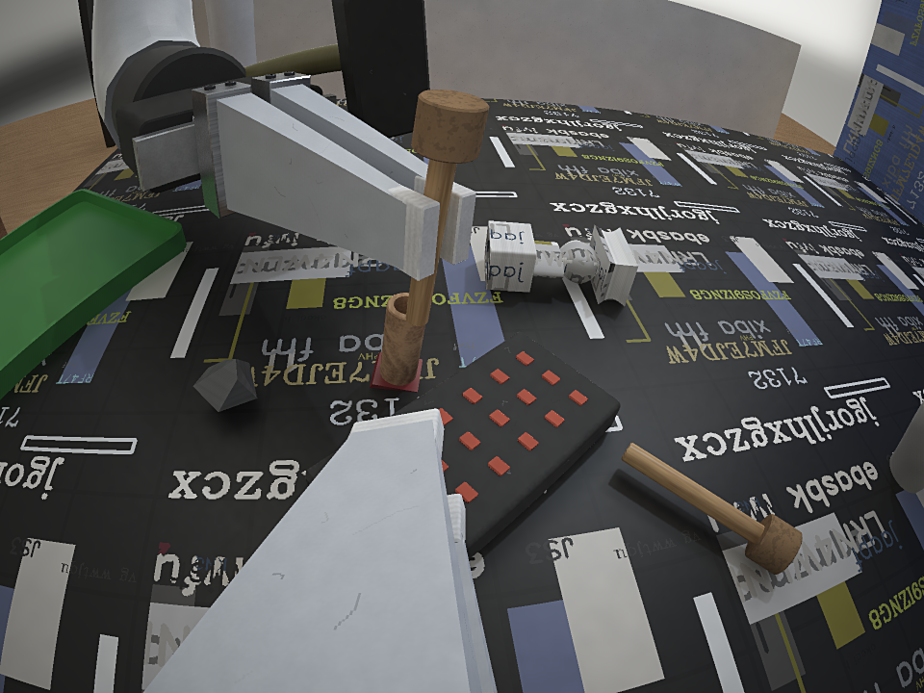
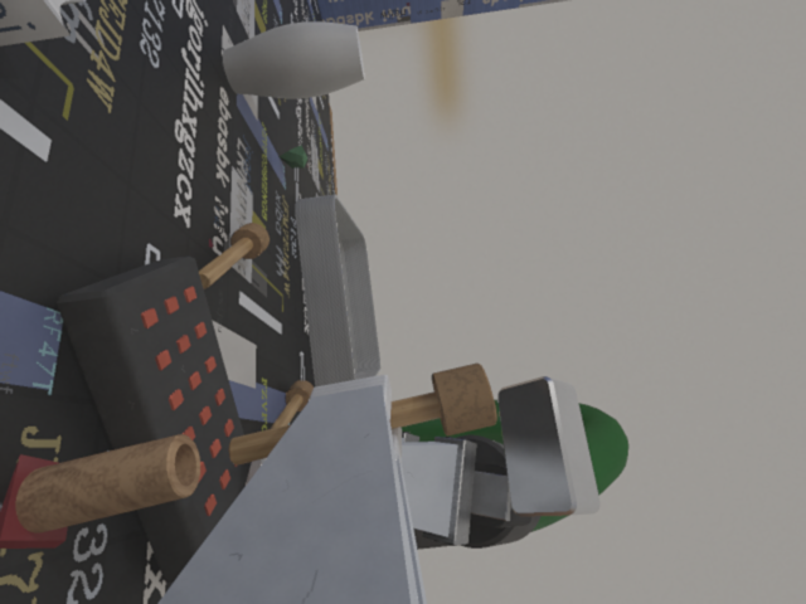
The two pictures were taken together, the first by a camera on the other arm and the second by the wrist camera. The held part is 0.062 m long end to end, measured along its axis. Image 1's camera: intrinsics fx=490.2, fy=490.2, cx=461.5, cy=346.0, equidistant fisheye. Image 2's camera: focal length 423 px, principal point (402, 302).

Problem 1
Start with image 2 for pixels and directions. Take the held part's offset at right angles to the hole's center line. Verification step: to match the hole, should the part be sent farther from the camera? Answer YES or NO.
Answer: NO
